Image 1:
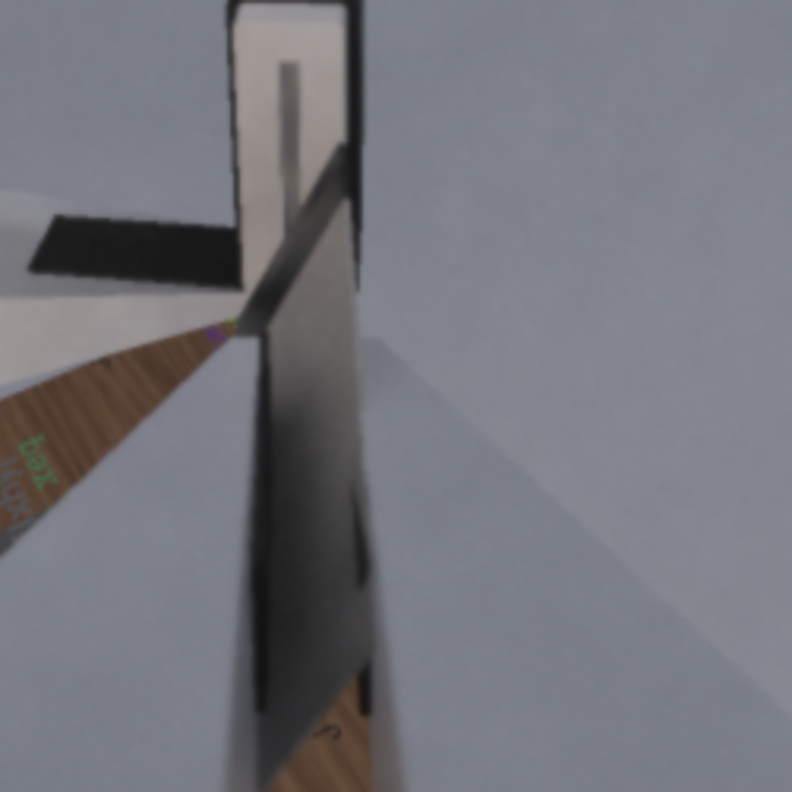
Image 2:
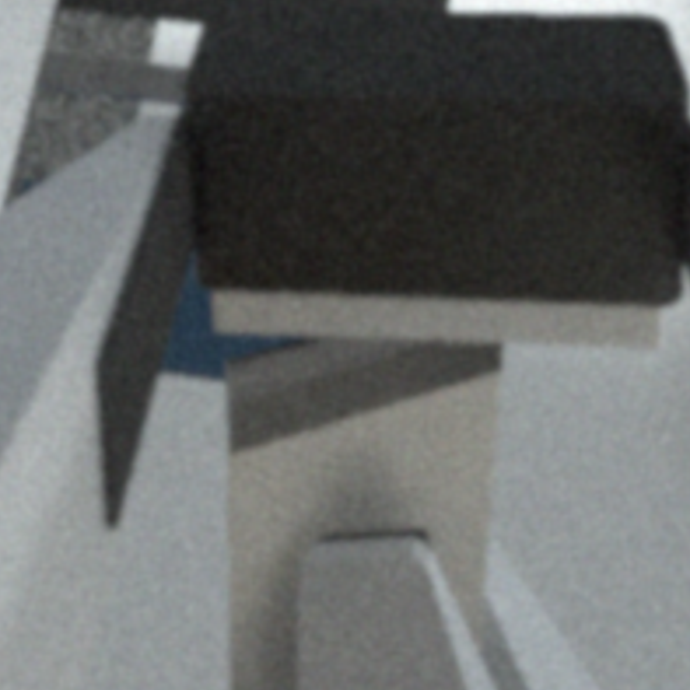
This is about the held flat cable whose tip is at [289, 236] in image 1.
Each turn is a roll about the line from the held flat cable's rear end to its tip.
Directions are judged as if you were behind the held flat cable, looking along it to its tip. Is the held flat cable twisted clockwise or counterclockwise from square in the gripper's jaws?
Clockwise
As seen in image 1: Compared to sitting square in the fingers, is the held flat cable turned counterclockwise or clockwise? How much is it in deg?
Clockwise, 26 degrees
